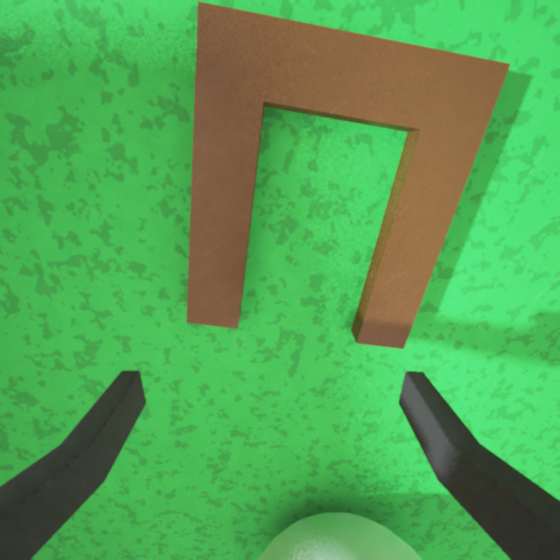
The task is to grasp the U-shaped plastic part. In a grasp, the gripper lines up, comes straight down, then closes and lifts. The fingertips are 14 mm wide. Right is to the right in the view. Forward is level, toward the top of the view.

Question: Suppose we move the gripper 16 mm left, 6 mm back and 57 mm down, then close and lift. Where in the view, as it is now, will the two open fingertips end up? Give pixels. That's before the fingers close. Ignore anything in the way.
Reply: (160, 318) and (327, 319)

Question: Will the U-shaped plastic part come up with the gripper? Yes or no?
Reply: Yes

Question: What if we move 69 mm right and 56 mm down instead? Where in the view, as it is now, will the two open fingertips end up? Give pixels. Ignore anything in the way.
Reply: (322, 308) and (490, 309)

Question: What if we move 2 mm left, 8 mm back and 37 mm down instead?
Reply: (175, 344) and (363, 345)

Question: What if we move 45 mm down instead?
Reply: (182, 319) and (364, 320)
